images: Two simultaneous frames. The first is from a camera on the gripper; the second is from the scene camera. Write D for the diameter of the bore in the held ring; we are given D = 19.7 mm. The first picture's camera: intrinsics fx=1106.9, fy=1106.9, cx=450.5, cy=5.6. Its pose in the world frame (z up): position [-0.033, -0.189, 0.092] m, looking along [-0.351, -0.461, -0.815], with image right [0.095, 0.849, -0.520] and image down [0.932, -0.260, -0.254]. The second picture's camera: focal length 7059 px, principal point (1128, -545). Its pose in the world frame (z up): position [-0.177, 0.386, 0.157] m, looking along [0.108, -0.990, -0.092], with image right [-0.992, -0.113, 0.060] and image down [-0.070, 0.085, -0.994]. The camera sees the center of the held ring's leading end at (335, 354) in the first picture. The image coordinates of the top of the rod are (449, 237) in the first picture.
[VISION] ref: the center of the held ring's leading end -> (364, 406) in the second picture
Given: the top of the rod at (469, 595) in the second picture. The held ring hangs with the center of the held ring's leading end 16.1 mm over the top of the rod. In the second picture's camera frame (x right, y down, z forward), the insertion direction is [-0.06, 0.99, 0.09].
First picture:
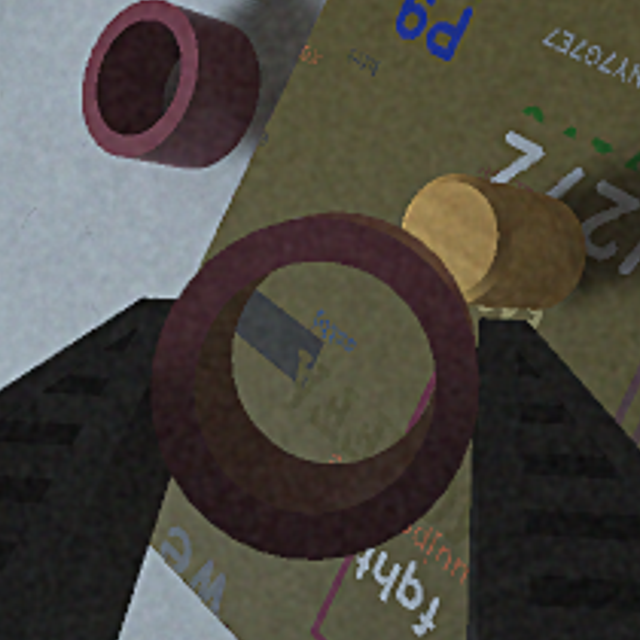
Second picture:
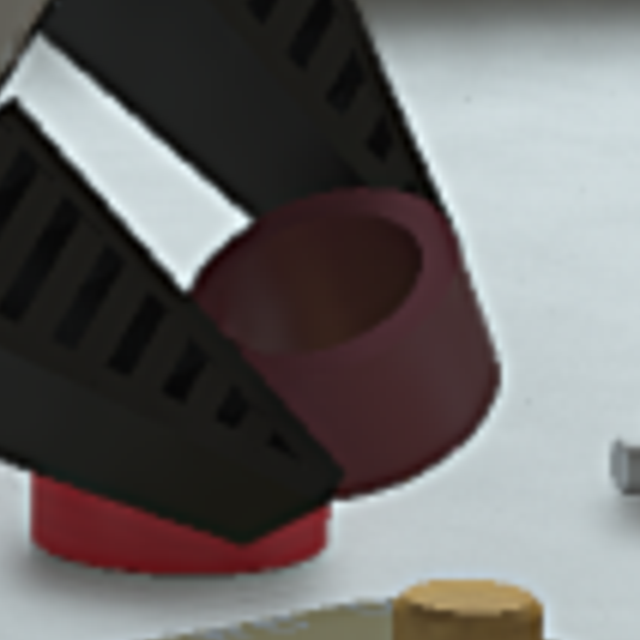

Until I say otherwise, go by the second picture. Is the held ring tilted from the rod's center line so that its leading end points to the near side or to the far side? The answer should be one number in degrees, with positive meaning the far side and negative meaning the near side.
27
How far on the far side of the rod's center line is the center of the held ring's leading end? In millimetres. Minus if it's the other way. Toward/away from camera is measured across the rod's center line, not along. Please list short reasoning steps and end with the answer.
The second picture: leading end at (364, 406), rod at (469, 595)
The first picture: leading end at (335, 354), rod at (449, 237)
Let g be the gap along the axis, d the offset away from the second picture's camera, and s the offset to the right in the second picture
s ≈ -10.7 mm
In the second picture it looks 17.2 mm out along the axis: 0.97 g + 0.25 d = 17.2
In the first picture it looks 8.9 mm out along the axis: 0.53 g + 0.75 d + 0.4 s = 8.9
Solving: g = 16.1 mm, d = 6.2 mm
So: 6.2
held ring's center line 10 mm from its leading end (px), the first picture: (322, 373)
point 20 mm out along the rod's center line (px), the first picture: (338, 219)
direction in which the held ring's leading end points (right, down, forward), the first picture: [0.01, 0.15, 0.99]
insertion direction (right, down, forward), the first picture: [0.52, 0.25, 0.82]
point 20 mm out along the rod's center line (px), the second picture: (480, 385)
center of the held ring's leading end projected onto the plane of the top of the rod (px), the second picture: (355, 573)
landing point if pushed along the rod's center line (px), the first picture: (427, 354)
